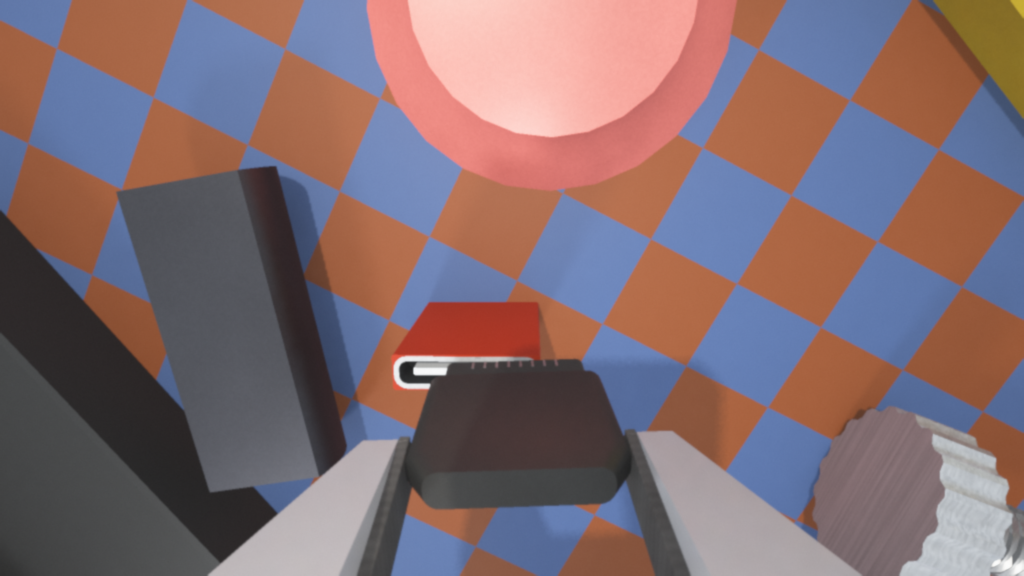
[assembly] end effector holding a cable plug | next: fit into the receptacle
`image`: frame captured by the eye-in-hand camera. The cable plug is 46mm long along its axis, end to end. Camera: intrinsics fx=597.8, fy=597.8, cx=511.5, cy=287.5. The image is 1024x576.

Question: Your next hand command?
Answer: Swing the cable plug's rear end 2.5 degrees to the left, pivoting on its leading end. Move the cable plug 10 mm to the left and 3 mm away from the viewer. Then push it straight in.
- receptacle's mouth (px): x=466, y=372
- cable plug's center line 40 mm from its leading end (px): x=518, y=465
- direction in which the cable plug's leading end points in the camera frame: [-0.01, -0.23, 0.97]
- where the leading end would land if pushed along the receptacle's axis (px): x=515, y=367
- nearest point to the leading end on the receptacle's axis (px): x=465, y=376
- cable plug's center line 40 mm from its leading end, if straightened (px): x=507, y=464
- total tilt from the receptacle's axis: 2.5 degrees
